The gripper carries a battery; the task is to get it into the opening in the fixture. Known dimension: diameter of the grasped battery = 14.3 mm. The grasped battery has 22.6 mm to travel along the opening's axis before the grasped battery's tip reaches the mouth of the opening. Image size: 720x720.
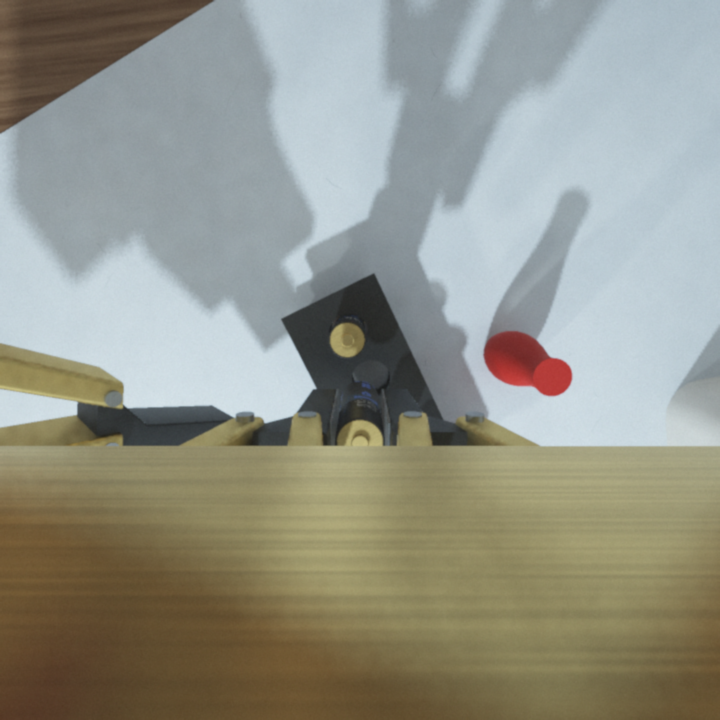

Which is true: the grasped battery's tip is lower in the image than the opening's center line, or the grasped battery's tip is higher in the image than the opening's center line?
Lower
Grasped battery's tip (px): (360, 398)
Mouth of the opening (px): (371, 379)
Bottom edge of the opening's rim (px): (371, 398)
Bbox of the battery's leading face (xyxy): [341, 380, 378, 416]
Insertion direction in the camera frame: [0.00, -0.16, 0.99]
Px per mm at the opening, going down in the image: 2.3
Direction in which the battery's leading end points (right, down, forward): [0.00, -0.16, 0.99]
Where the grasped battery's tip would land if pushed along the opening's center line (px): (360, 386)
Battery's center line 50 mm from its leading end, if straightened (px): (359, 442)
